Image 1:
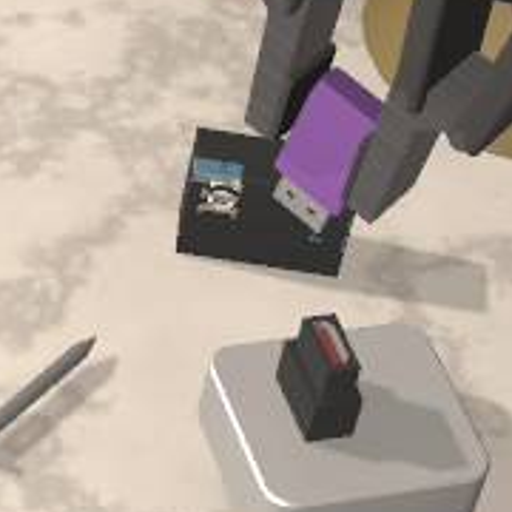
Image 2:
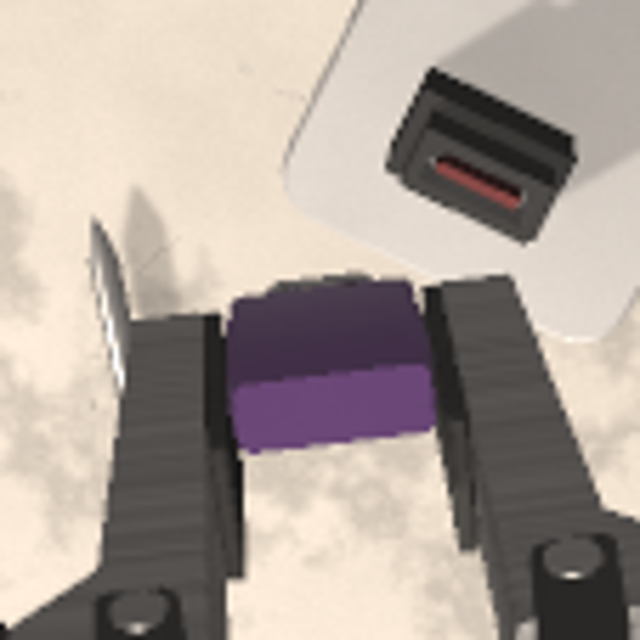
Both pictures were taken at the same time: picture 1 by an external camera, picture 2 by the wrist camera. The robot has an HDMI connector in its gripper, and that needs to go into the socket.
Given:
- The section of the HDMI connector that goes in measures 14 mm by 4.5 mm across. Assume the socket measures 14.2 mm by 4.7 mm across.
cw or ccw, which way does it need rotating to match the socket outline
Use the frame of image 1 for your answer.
cw
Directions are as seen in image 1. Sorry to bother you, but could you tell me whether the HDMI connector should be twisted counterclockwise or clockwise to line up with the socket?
Clockwise
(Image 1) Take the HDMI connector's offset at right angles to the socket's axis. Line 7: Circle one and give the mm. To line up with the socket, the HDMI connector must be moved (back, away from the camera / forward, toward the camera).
Forward, toward the camera, 6 mm
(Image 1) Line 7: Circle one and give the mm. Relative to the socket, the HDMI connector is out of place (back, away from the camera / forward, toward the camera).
Back, away from the camera, 6 mm
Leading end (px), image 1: (300, 210)
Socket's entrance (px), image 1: (331, 342)
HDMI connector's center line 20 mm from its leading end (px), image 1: (329, 154)
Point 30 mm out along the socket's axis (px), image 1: (356, 256)
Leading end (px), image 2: (320, 296)
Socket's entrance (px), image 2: (477, 187)
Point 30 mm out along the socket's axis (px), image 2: (468, 262)
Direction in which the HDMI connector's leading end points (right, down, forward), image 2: [0.03, -0.22, 0.98]
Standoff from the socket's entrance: 34 mm
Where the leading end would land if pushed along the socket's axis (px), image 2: (348, 208)
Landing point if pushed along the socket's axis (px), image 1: (274, 307)
